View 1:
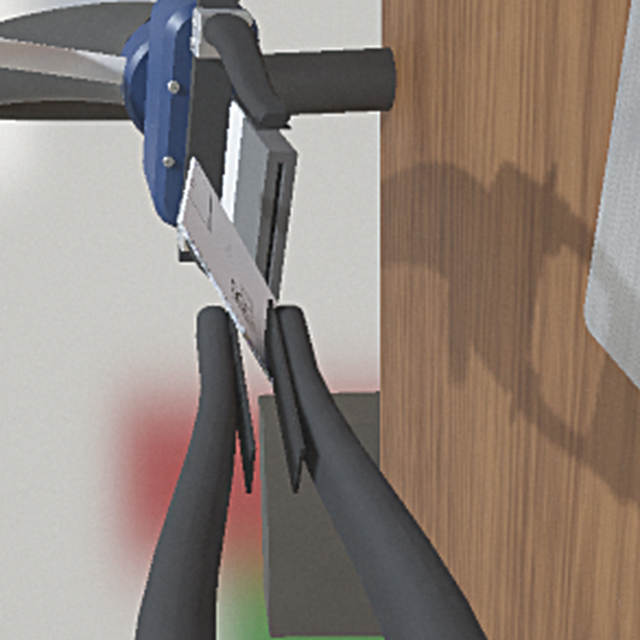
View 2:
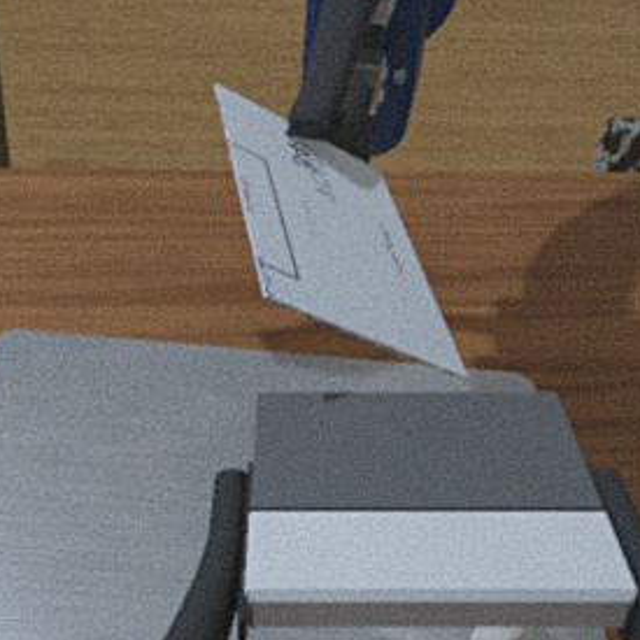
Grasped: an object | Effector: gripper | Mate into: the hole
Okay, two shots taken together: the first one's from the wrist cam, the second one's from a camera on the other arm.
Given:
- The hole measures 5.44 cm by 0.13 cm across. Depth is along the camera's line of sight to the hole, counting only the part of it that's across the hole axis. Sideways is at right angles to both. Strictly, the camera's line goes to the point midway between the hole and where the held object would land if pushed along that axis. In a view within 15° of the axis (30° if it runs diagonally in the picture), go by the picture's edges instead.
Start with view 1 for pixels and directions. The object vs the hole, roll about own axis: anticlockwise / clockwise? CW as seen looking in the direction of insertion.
Anticlockwise
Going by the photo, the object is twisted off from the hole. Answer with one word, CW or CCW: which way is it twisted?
CCW
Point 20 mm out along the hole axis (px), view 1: (287, 279)
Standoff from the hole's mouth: 7.6 mm
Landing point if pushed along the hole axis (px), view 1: (234, 228)
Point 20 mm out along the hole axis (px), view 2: (397, 359)
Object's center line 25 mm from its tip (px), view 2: (348, 268)
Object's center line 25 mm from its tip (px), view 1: (241, 260)
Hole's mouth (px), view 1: (271, 249)
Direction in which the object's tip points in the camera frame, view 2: [0.17, 0.72, -0.67]
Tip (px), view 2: (373, 341)
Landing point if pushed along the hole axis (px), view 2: (376, 361)
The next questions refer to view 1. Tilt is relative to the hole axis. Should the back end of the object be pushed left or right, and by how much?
Right, 4°
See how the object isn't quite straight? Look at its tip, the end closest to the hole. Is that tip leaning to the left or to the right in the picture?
Right
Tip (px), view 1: (239, 238)
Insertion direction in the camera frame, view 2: [0.00, 0.59, -0.81]
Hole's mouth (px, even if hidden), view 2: (406, 410)
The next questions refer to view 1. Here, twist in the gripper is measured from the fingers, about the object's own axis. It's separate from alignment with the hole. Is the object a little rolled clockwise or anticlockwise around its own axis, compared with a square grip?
Anticlockwise
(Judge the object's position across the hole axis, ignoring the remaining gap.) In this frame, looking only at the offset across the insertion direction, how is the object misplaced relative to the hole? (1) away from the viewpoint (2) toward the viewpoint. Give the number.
2
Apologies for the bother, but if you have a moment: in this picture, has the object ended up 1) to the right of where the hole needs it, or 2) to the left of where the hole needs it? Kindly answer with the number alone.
2
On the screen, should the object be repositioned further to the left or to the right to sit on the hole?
It should be repositioned further to the right.
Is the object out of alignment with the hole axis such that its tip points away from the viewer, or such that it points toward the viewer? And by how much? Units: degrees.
14° away
